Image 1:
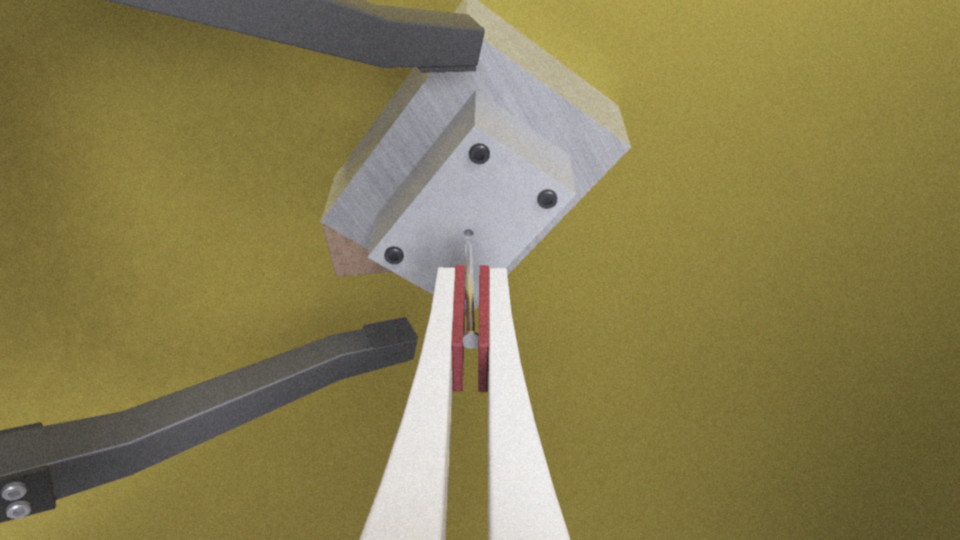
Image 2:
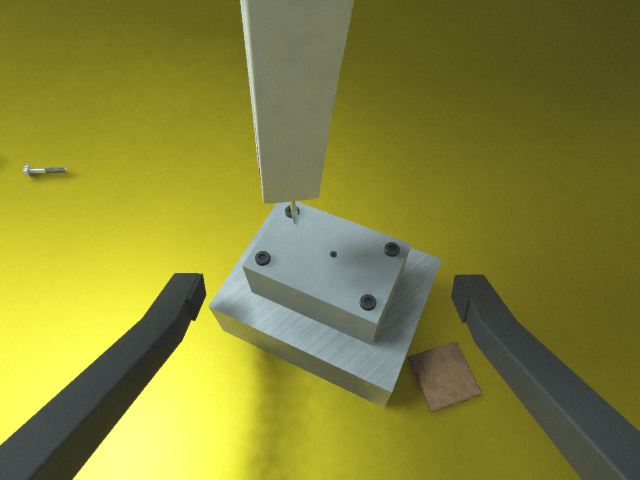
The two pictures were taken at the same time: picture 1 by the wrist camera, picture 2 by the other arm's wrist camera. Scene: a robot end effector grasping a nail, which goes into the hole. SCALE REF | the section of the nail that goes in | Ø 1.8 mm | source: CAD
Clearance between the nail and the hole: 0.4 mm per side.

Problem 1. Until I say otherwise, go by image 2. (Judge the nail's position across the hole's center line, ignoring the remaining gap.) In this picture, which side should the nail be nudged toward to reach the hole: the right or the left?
It should be nudged toward the right.
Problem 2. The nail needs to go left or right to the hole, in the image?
Right
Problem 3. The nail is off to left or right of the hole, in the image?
Left
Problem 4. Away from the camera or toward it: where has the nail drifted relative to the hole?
Toward it
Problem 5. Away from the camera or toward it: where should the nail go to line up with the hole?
Away from it
